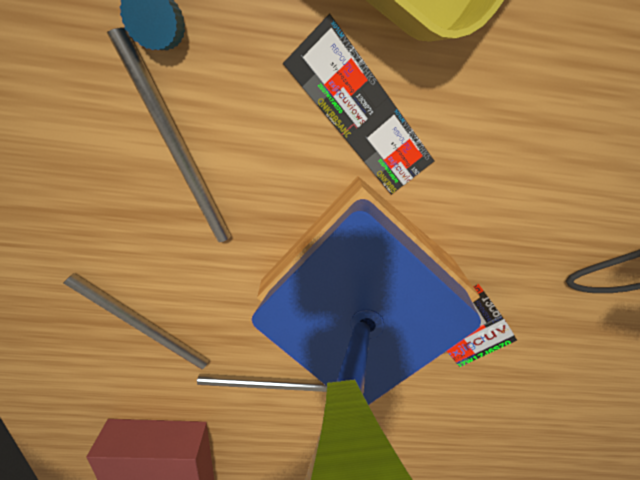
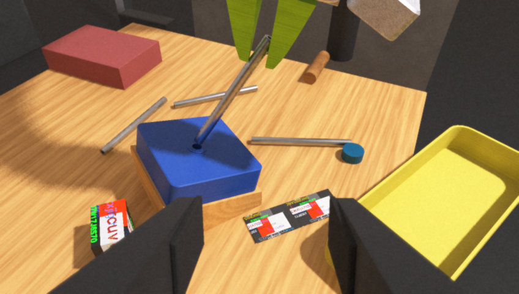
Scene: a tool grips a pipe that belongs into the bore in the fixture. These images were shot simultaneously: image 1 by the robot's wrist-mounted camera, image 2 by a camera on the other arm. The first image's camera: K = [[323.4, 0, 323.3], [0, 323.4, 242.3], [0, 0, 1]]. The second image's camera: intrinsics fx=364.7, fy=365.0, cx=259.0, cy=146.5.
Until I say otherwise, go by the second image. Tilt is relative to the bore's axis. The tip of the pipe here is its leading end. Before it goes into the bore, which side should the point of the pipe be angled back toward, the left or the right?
It should be angled back toward the right.
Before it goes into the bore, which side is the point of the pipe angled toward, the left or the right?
It's angled toward the left.
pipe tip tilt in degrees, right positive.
-20
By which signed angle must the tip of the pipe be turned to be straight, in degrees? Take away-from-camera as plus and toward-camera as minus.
-6°
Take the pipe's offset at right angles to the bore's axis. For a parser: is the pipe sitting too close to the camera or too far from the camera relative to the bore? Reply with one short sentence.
It is too far from the camera.
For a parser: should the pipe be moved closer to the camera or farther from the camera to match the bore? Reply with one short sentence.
It should be moved closer to the camera.
